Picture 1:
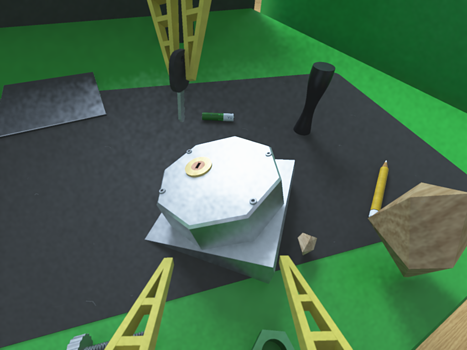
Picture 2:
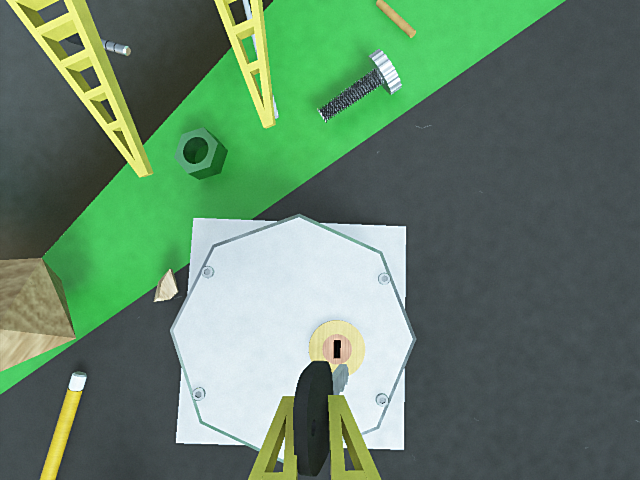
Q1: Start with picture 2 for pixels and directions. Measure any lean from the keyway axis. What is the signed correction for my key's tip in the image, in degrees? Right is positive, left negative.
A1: -17°
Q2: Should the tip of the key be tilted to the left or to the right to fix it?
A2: The tip should be tilted to the left.
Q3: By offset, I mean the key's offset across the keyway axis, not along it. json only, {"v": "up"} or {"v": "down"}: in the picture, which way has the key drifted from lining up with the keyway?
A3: {"v": "down"}
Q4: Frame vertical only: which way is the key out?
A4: Toward the bottom
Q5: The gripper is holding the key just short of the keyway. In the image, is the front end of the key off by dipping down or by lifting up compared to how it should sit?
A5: up
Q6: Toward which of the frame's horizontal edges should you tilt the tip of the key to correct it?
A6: Toward the bottom edge
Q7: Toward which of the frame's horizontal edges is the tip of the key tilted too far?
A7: Toward the top edge
